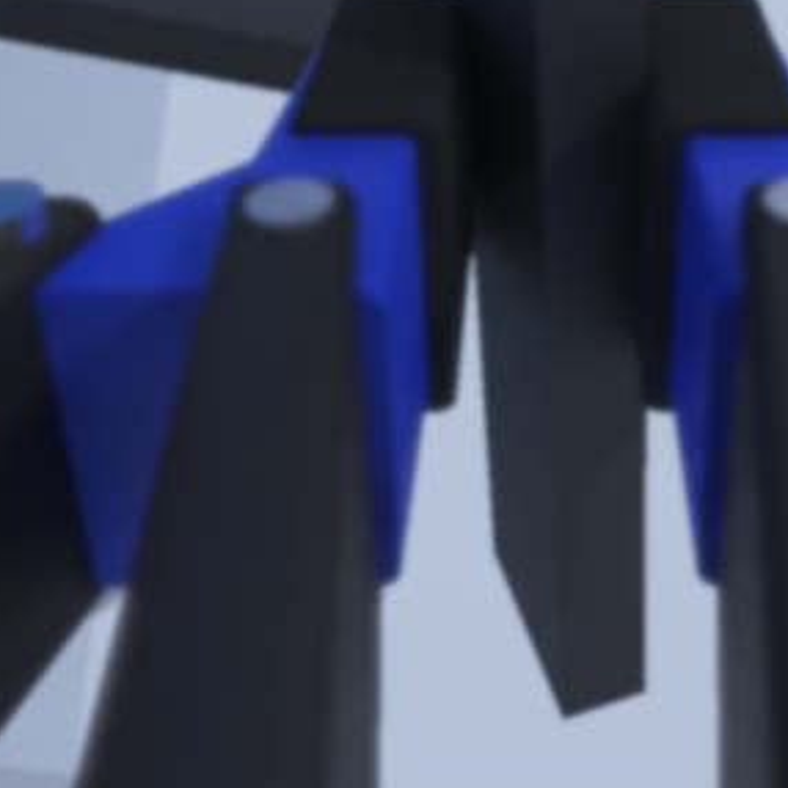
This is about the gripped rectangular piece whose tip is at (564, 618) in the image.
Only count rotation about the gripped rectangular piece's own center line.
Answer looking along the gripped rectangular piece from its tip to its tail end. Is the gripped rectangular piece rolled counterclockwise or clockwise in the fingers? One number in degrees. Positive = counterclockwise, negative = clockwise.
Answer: -19.4
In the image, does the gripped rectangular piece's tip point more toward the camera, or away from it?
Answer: away
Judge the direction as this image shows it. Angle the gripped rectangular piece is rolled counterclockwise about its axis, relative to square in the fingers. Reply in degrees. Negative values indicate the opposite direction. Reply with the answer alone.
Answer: +19.4
